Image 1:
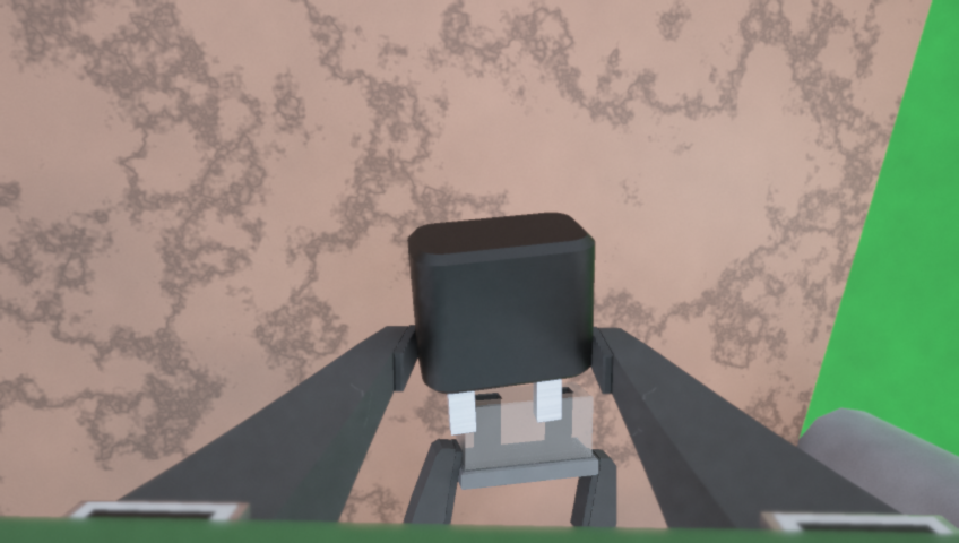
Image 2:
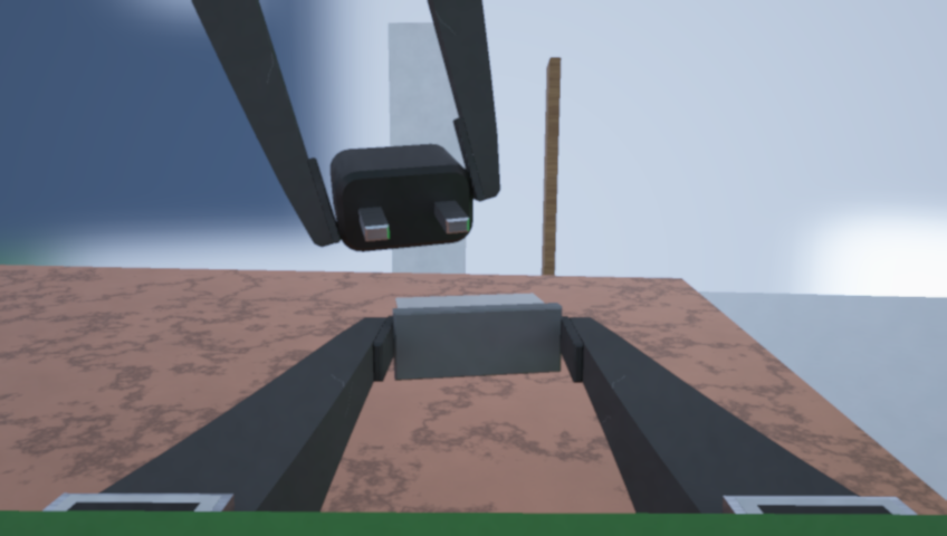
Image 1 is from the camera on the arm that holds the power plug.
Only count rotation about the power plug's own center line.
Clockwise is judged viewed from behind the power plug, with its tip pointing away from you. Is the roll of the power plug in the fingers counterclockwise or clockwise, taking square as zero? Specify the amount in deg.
12.3 degrees counterclockwise
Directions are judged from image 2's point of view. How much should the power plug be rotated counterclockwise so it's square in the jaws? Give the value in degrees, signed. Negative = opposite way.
+12.3
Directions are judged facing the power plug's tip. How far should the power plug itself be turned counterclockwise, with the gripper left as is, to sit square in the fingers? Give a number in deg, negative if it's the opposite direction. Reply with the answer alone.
+12.3
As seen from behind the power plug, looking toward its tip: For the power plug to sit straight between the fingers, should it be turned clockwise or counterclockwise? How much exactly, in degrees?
12.3 degrees clockwise
